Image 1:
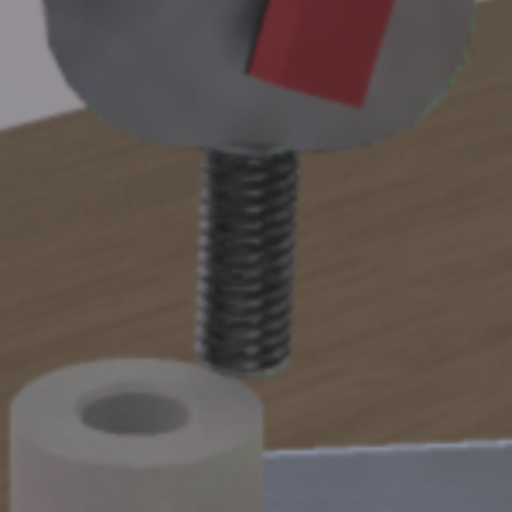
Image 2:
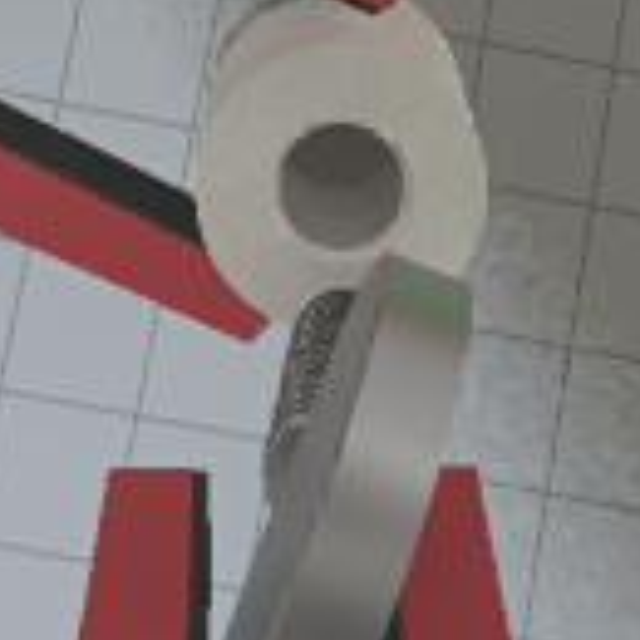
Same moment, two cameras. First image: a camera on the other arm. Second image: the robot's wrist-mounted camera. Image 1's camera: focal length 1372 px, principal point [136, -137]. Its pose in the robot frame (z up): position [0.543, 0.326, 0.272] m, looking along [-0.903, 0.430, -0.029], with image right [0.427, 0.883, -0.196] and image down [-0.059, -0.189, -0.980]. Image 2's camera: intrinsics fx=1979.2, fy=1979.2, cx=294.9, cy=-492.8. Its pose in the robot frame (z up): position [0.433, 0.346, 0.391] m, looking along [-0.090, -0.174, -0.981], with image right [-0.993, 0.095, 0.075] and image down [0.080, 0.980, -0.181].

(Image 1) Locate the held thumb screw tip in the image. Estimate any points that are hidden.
[242, 357]
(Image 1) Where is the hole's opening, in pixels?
[136, 407]
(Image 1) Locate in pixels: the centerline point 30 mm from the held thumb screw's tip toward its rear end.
[253, 69]
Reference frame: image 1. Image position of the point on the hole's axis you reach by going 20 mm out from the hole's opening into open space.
[136, 205]
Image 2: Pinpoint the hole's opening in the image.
[341, 189]
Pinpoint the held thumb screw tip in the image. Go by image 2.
[349, 344]
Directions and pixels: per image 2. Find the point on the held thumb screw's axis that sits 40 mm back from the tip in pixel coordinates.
[309, 608]
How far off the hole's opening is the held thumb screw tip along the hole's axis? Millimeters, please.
3 mm
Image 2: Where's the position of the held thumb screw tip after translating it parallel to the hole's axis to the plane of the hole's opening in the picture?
[347, 328]
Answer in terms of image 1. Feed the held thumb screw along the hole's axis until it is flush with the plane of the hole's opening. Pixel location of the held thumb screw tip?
[242, 388]
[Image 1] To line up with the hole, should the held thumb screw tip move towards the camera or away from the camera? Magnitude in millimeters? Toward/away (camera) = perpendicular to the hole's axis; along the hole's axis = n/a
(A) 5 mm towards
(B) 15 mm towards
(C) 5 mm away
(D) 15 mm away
A
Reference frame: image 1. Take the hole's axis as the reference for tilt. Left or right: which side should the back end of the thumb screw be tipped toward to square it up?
Left
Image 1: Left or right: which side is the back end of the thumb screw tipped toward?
Right
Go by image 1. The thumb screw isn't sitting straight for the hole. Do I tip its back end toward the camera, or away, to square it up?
Away
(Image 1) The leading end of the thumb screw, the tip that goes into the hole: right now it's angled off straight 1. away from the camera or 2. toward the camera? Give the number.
1
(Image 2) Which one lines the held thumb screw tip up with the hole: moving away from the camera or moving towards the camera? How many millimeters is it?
Towards, 12 mm
